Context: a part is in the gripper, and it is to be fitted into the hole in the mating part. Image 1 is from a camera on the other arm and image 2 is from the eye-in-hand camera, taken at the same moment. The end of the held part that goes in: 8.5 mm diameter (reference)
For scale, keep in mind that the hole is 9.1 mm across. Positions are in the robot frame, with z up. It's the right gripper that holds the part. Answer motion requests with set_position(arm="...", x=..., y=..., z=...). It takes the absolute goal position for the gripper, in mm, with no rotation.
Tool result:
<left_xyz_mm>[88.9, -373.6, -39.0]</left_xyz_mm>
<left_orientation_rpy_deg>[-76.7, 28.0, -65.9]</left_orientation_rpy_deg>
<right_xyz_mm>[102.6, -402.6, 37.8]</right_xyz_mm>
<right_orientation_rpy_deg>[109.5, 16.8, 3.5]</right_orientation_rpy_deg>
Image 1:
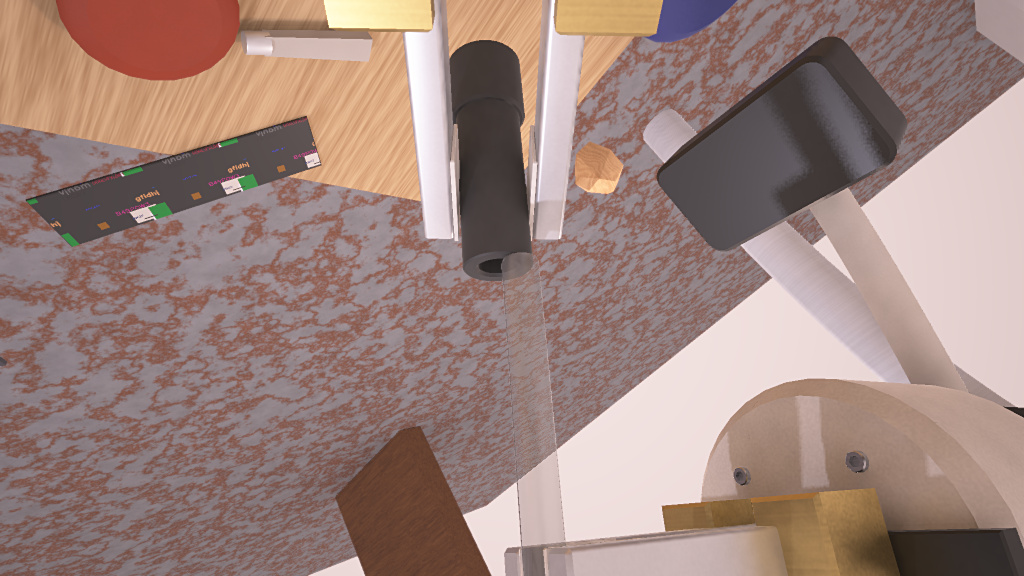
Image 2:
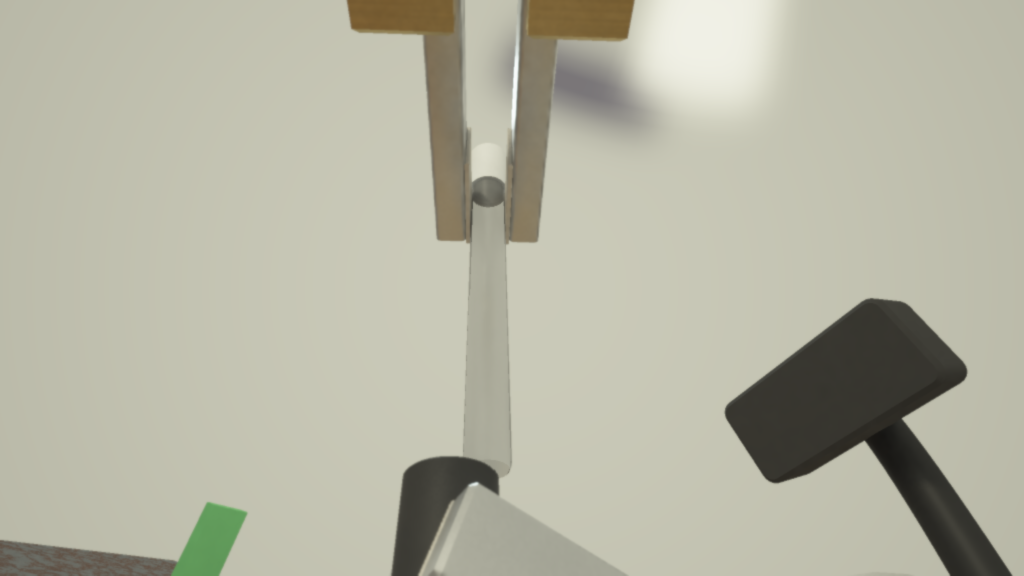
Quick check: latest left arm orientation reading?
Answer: [-76.7, 28.0, -65.9]
